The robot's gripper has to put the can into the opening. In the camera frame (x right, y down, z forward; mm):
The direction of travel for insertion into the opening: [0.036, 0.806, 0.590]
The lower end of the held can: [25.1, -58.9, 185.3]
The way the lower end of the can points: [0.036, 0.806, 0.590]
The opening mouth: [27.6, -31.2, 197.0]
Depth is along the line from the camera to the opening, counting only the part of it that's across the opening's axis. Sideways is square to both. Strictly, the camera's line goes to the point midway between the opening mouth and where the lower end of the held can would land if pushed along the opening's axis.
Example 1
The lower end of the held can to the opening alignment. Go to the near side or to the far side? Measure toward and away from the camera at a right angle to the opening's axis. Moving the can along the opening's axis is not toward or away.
near side
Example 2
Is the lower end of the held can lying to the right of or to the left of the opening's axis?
left
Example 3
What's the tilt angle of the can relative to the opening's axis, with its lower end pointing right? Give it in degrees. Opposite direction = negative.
0
